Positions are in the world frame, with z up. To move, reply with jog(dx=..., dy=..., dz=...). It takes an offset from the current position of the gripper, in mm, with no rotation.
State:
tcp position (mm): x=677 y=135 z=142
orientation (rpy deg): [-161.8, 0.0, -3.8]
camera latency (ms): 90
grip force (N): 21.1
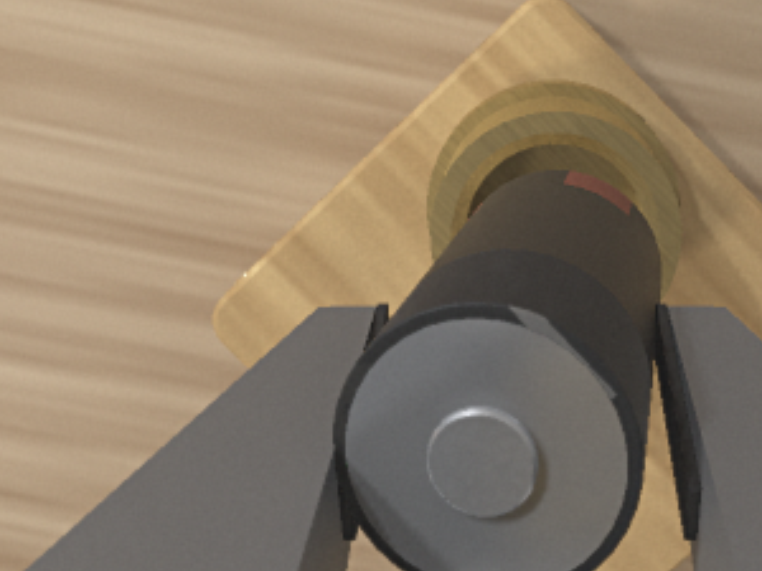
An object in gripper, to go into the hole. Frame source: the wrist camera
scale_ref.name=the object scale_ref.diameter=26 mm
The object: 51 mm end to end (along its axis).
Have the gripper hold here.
jog(dx=0, dy=0, dz=0)
